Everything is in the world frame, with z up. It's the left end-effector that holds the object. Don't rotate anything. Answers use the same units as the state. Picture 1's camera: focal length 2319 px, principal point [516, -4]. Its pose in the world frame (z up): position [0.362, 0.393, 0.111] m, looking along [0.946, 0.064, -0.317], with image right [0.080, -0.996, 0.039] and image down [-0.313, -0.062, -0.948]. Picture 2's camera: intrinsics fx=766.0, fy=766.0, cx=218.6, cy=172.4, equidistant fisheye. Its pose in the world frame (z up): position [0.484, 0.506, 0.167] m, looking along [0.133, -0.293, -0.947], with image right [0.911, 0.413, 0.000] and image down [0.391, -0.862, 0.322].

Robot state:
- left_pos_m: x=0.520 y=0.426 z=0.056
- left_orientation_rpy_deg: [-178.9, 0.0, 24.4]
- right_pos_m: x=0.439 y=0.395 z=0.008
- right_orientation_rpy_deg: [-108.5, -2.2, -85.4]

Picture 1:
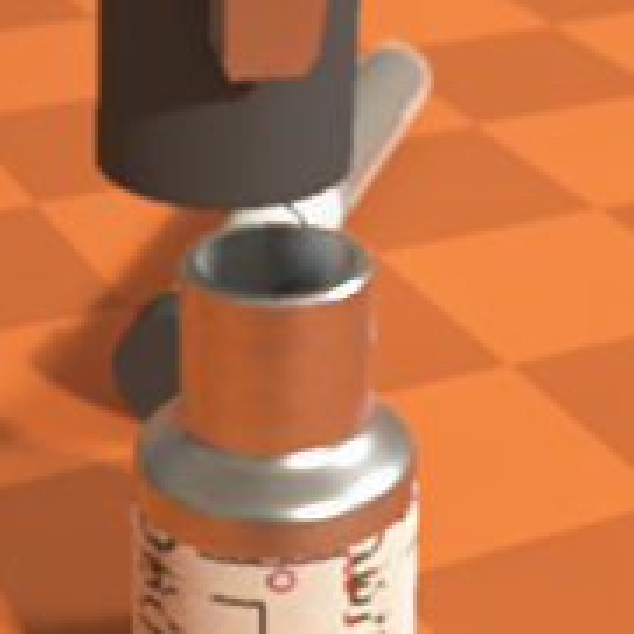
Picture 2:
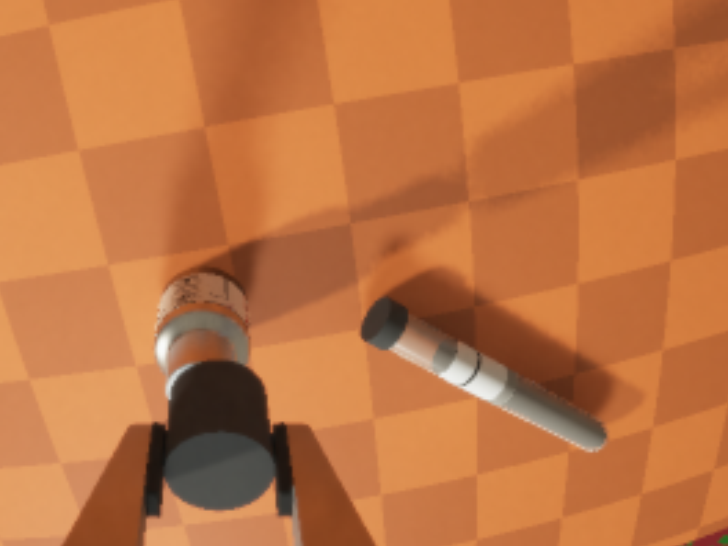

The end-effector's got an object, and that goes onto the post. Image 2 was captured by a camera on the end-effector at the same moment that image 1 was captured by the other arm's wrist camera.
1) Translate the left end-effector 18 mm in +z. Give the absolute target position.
x=0.520 y=0.426 z=0.074

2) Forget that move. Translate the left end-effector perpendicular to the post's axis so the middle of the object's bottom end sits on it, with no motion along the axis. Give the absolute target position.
x=0.518 y=0.422 z=0.056
